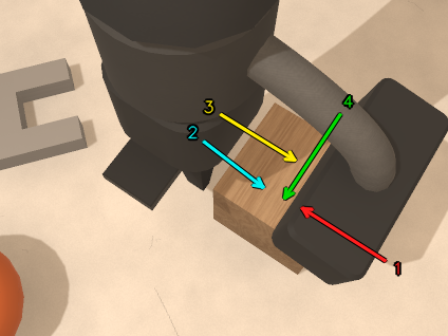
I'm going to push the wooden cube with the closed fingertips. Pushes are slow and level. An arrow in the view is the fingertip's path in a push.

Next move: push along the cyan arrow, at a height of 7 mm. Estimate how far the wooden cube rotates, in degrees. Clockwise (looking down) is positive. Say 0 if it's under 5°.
0
